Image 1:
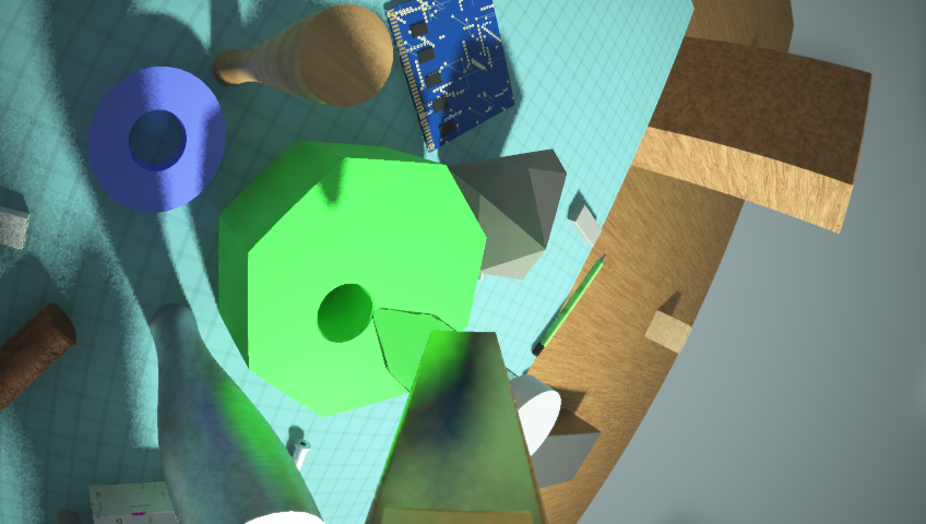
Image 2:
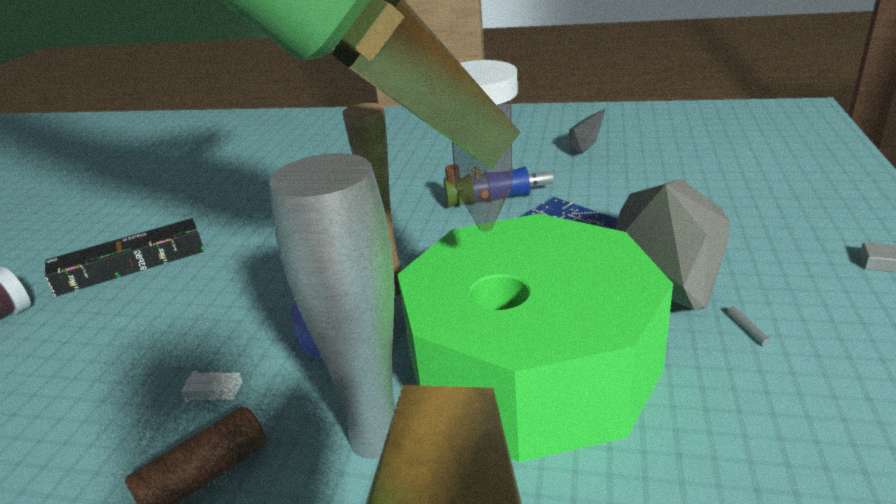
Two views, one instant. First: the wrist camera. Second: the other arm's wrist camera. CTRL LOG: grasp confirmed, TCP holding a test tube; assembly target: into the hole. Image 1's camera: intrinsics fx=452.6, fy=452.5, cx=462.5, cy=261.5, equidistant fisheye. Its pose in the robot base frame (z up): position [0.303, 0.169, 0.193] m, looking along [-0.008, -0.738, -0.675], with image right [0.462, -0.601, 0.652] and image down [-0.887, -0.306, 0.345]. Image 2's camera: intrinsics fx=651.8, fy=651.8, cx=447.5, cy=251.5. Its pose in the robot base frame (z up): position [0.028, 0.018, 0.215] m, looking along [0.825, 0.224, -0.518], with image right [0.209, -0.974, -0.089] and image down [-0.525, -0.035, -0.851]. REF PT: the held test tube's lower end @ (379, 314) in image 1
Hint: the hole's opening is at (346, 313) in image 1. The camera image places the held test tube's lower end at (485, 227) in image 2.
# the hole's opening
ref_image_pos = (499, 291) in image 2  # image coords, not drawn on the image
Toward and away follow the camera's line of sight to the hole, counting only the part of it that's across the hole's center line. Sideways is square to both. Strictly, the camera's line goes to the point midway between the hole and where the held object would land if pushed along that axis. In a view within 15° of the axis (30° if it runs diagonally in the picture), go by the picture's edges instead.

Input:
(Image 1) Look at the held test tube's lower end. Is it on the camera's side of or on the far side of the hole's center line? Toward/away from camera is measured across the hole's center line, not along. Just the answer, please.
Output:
Camera's side
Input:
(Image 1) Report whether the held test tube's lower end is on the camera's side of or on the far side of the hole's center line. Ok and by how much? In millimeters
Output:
Camera's side, 9 mm
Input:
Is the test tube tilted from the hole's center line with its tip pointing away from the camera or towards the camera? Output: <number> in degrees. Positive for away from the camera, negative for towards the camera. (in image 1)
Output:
-2
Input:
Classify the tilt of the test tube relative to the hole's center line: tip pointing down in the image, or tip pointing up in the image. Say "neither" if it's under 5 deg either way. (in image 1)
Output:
neither
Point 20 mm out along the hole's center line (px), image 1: (371, 336)
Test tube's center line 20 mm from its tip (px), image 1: (412, 344)
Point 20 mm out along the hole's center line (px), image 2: (497, 252)
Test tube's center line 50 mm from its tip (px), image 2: (480, 119)
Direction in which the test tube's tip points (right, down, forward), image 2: [0.07, 0.83, 0.56]
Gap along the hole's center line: 26 mm
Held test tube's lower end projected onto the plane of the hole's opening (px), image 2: (488, 277)
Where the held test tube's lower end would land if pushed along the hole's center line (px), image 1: (345, 286)
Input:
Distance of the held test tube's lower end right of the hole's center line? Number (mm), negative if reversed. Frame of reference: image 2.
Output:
-4
